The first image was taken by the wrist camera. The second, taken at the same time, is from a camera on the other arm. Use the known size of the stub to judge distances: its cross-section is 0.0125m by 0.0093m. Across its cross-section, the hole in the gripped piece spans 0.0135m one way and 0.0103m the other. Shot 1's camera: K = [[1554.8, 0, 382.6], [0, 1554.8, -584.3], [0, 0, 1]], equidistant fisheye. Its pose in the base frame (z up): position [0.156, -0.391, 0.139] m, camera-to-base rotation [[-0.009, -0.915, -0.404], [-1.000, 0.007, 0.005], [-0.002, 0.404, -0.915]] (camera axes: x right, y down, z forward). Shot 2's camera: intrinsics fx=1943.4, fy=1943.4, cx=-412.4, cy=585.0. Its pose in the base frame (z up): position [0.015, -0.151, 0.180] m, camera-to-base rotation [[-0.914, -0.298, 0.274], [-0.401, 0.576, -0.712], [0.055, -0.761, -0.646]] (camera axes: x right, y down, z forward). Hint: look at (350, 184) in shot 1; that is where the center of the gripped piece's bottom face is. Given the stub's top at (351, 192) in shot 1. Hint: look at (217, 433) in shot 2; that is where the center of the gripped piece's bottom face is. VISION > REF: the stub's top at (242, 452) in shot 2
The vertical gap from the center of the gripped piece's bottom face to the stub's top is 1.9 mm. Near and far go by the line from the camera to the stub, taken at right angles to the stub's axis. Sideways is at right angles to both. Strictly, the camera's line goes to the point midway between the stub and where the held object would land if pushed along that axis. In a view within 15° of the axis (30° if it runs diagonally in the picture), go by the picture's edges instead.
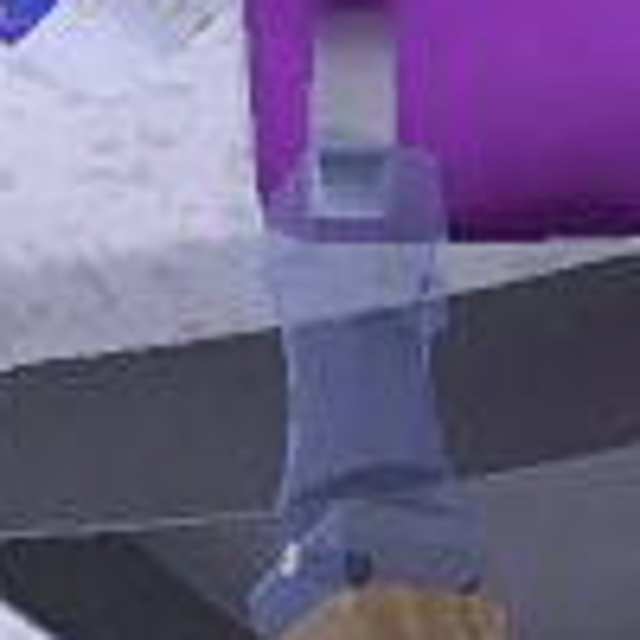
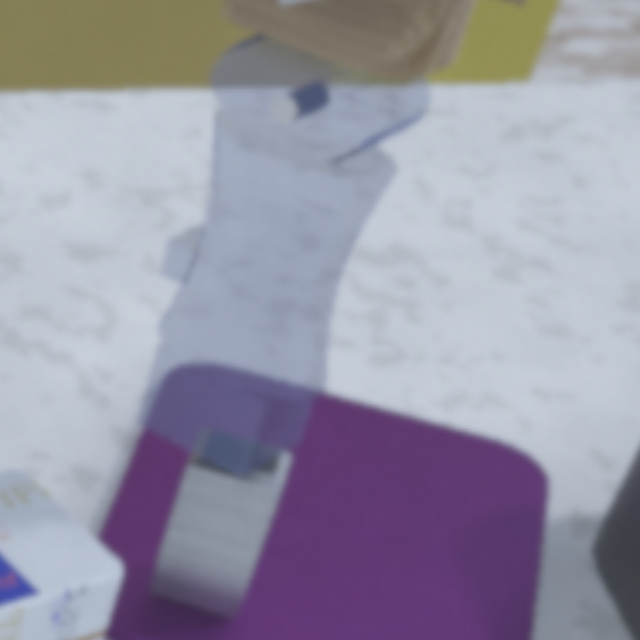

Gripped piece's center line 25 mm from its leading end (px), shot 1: (357, 369)
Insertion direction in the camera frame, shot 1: [0.00, -0.40, 0.91]
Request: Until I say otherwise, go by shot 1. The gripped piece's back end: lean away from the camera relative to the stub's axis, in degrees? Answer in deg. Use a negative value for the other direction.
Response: -1
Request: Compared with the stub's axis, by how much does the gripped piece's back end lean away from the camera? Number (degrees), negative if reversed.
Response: -1
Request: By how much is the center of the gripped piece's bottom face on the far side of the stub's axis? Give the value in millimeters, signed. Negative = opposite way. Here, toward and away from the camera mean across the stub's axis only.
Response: -4
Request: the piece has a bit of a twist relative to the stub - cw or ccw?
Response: cw
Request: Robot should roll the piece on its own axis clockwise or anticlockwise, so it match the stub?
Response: anticlockwise
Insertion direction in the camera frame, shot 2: [-0.06, 0.76, 0.65]
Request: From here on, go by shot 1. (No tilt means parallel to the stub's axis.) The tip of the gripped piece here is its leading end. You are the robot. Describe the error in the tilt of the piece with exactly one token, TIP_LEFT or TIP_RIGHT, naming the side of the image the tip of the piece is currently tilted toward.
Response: TIP_LEFT
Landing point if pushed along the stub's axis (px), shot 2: (213, 444)
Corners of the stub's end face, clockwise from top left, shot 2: (211, 429), (283, 449), (275, 475), (202, 454)
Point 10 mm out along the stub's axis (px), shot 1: (349, 262)
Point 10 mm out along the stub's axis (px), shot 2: (263, 391)
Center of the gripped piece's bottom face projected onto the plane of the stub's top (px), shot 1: (350, 171)
